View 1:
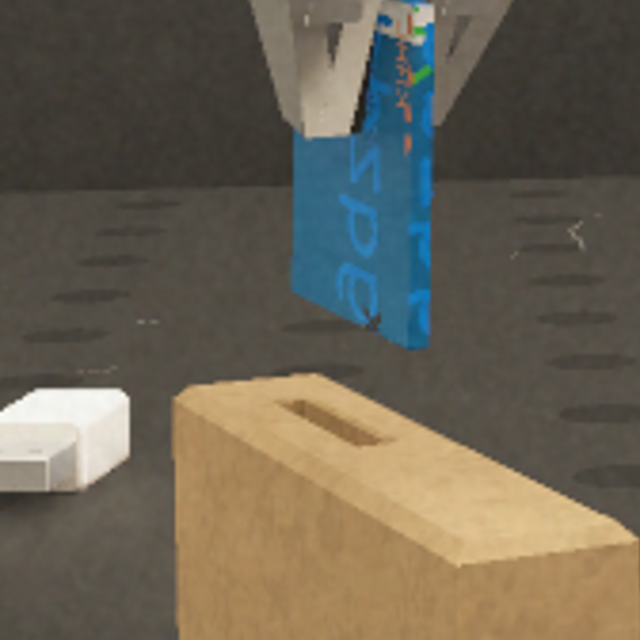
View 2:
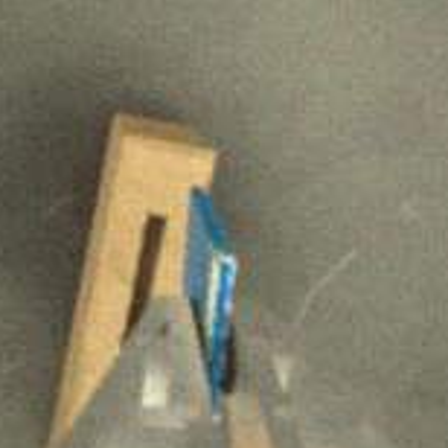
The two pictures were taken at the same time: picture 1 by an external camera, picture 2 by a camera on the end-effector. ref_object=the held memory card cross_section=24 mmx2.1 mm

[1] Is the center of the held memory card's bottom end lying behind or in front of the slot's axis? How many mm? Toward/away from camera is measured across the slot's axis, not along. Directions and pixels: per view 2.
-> in front, 4.1 mm
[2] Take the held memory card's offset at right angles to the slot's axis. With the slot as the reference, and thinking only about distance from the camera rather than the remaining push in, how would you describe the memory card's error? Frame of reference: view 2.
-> Closer to the camera than the target
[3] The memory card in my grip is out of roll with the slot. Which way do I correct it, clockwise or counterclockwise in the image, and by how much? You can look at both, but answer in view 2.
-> Clockwise, by 8°.
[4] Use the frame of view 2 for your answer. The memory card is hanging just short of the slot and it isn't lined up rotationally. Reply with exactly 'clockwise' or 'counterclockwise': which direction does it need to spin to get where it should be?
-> clockwise
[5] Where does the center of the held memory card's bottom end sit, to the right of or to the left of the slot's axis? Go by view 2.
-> right
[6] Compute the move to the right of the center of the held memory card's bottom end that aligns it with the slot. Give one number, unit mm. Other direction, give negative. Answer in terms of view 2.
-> -8.7
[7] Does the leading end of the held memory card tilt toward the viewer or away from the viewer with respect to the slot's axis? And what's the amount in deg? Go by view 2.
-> toward, 5°
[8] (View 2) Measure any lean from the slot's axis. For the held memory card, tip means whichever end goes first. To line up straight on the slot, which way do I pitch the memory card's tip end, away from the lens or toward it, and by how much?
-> Away from the lens, 5°
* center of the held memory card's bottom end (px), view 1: (358, 320)
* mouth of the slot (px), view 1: (331, 419)
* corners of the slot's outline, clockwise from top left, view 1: (271, 398), (304, 395), (394, 441), (359, 445)
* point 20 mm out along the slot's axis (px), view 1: (326, 203)
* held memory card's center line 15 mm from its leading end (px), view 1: (360, 164)
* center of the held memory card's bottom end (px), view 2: (190, 260)
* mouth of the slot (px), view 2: (142, 288)
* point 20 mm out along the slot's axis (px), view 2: (152, 328)
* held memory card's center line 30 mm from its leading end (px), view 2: (214, 344)
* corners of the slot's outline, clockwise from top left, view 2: (147, 213), (167, 217), (136, 360), (117, 357)
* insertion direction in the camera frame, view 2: [-0.05, -0.08, 1.00]
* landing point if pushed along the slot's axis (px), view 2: (184, 248)
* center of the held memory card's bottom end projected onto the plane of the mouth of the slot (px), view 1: (359, 399)
